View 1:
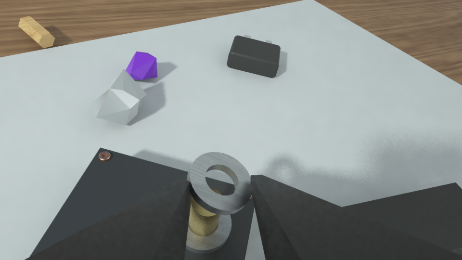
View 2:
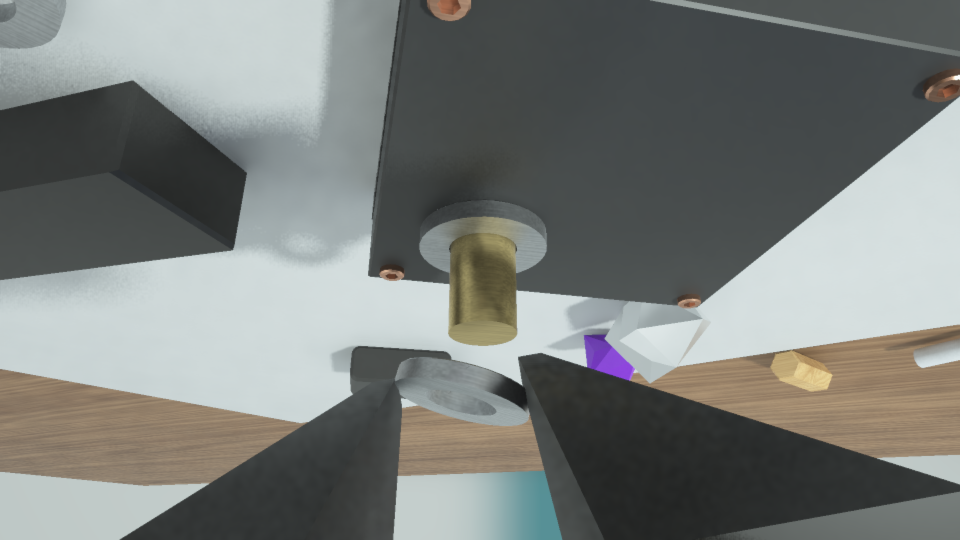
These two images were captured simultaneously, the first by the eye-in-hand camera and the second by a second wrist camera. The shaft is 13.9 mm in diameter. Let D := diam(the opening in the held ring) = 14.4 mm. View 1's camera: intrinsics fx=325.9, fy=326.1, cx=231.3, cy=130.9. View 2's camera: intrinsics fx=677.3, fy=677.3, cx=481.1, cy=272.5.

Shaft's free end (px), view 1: (207, 201)
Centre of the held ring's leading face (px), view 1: (218, 184)
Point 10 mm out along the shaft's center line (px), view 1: (210, 188)
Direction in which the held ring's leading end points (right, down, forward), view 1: [-0.38, 0.62, 0.68]
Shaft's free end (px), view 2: (482, 333)
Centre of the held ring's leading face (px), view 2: (465, 383)
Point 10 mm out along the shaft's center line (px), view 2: (482, 382)
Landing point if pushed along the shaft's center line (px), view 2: (466, 338)
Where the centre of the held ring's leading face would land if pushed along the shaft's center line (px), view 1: (215, 196)
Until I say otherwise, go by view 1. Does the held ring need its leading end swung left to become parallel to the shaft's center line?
No
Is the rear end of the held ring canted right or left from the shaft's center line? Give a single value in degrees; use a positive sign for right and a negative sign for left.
+13
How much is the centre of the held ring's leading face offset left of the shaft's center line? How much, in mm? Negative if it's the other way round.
-3
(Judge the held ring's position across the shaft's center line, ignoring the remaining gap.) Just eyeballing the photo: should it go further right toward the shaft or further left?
It should go further left.
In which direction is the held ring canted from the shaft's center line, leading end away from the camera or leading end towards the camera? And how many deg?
Towards, 3°
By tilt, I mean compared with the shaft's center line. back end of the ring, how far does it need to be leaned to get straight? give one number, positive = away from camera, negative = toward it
-3°
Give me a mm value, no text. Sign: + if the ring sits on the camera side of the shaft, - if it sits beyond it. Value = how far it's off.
-3
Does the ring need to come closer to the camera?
Yes.
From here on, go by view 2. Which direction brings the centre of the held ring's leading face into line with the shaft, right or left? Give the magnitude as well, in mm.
Right, 3 mm
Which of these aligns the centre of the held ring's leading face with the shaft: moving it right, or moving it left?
Right
